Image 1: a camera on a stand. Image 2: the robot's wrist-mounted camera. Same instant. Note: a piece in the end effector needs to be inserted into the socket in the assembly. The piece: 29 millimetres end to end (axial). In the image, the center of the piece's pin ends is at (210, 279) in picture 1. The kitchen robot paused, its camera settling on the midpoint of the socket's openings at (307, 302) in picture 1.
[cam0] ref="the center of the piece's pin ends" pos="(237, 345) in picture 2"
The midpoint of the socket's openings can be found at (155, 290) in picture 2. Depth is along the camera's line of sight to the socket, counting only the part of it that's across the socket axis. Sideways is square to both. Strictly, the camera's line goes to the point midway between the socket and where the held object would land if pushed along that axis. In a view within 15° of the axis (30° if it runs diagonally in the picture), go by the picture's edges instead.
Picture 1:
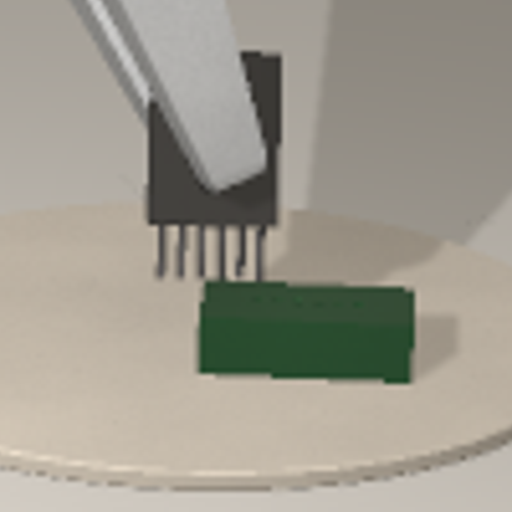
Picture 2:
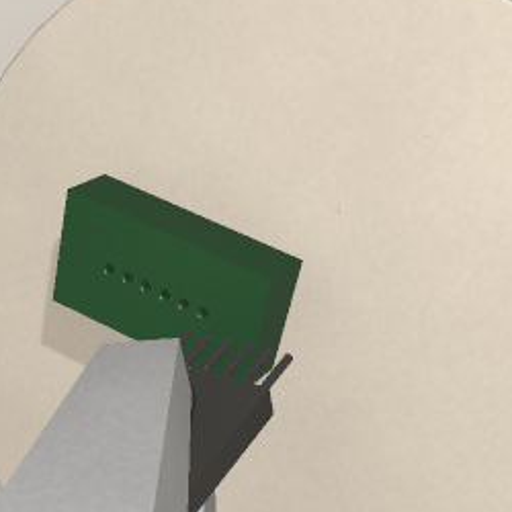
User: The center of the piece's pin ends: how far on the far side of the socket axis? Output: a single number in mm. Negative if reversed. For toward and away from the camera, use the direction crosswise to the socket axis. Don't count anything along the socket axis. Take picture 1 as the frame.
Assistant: 0.8

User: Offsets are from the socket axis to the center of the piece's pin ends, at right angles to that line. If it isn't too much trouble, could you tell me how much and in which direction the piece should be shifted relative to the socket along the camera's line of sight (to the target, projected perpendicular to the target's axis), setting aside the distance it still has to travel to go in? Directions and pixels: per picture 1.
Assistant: 0.8 mm toward the camera

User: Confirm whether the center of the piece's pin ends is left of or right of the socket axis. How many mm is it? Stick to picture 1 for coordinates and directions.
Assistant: 12.3 mm left

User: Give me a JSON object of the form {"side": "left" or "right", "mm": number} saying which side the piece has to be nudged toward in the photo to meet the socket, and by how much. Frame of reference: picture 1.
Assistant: {"side": "right", "mm": 12.3}

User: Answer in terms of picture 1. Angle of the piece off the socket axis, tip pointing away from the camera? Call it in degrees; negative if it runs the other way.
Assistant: -18

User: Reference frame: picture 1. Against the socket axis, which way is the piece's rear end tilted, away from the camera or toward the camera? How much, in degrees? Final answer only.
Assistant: 18° away

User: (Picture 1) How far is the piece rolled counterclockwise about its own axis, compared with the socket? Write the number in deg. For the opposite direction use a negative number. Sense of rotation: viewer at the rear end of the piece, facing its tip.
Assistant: 14

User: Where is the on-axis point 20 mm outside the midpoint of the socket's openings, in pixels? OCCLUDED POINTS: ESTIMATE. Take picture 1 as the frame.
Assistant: (313, 149)

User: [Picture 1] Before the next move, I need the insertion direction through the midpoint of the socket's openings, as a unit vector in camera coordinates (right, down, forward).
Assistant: [-0.03, 0.98, 0.21]

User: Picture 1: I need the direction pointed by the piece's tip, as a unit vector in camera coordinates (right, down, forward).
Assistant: [-0.03, 0.99, -0.10]

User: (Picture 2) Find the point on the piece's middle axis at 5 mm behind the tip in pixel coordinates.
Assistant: (214, 372)

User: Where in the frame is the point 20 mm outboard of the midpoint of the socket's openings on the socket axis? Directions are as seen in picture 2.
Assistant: (50, 351)

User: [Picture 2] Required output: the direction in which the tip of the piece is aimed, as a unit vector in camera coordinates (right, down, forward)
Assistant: [0.53, -0.68, 0.51]

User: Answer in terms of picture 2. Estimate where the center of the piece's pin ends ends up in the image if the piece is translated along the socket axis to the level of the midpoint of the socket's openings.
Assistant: (248, 337)

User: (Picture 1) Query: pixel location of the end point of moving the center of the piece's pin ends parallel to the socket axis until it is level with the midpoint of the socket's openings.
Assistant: (210, 296)

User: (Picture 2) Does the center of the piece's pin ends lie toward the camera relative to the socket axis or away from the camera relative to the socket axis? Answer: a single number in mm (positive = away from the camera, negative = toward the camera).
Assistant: -7.4

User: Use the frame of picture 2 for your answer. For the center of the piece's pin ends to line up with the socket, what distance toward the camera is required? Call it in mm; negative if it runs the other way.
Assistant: -7.4
